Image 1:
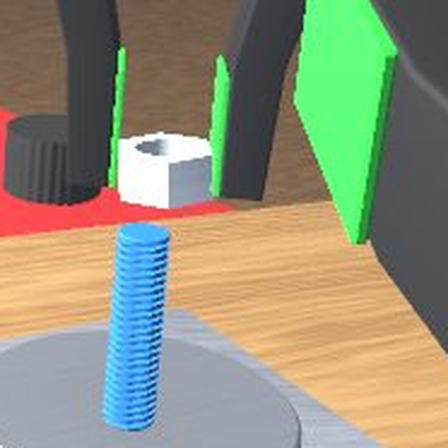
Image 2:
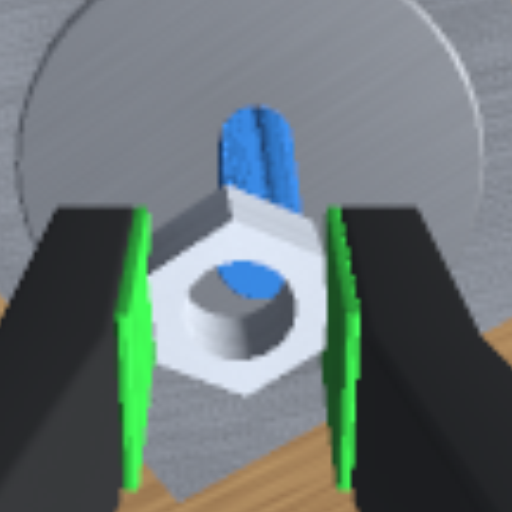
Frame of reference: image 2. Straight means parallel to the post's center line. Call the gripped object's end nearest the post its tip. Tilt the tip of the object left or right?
Right
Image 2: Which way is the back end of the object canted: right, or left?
It's canted right.
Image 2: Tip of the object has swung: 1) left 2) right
1
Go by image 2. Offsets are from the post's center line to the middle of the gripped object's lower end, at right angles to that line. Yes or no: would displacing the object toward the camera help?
No
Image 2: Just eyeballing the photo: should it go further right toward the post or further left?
It should go further right.
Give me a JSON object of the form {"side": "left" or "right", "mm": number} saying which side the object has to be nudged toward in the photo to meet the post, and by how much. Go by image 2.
{"side": "right", "mm": 3.5}
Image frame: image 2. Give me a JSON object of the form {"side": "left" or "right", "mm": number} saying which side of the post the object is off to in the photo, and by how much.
{"side": "left", "mm": 3.5}
